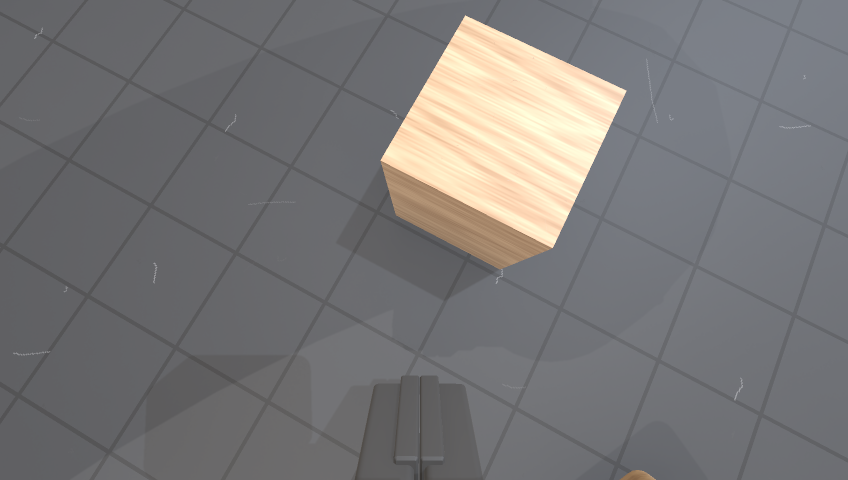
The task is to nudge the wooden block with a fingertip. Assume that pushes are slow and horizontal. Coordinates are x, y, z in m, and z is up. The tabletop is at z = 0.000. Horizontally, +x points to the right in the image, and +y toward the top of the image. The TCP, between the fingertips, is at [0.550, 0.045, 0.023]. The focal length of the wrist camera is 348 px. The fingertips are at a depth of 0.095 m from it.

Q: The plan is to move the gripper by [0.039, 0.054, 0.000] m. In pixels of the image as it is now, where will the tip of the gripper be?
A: [548, 207]

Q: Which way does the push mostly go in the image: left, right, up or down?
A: up

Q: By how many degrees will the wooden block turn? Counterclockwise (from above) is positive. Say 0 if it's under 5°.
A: 39

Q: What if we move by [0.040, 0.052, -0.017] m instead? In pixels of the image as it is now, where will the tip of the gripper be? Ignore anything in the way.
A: [534, 226]

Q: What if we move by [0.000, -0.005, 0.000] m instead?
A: [419, 418]
